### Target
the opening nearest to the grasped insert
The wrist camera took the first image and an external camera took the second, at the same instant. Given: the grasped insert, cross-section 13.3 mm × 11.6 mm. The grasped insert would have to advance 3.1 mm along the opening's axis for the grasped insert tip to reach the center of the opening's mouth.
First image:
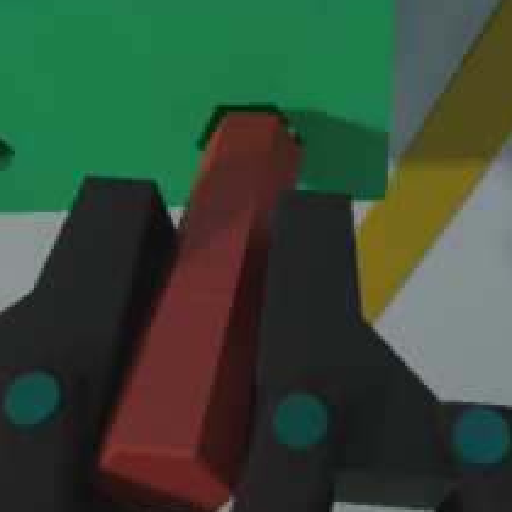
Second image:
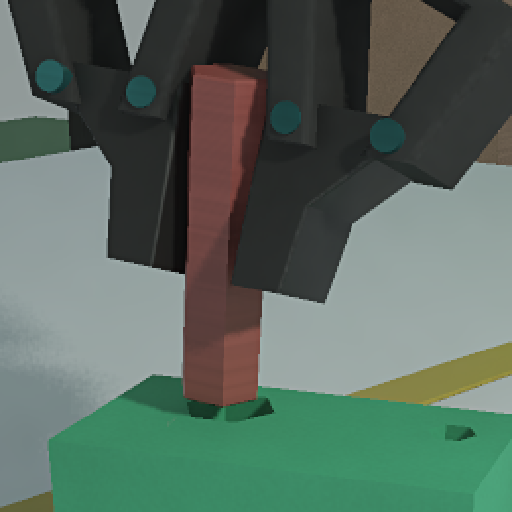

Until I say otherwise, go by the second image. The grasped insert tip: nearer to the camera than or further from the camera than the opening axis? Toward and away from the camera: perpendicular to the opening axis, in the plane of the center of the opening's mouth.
nearer
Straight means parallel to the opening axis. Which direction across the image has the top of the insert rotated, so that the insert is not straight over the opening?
Right
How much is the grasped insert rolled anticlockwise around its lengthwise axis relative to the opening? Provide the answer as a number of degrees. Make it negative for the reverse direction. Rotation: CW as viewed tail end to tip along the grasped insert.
-3
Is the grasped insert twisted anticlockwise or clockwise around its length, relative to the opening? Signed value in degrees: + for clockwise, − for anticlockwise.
+3
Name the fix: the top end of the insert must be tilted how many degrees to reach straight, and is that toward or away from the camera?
5 degrees away from the camera
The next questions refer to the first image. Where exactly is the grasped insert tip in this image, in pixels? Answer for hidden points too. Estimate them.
[255, 146]
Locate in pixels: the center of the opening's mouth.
[250, 143]
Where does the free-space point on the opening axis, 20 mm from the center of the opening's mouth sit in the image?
[241, 244]
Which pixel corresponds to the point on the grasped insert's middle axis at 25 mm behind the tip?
[219, 277]
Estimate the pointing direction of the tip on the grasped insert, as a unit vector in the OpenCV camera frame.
[0.08, -0.64, 0.77]
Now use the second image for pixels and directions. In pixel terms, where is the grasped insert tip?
[219, 391]
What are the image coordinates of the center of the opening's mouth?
[230, 407]
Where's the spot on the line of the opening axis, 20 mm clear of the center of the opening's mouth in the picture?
[225, 286]
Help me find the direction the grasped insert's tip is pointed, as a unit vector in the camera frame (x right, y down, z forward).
[-0.10, 0.88, 0.46]
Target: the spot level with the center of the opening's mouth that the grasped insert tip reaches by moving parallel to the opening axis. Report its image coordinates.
[219, 409]
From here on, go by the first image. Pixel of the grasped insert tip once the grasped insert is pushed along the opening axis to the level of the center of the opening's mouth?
[256, 133]
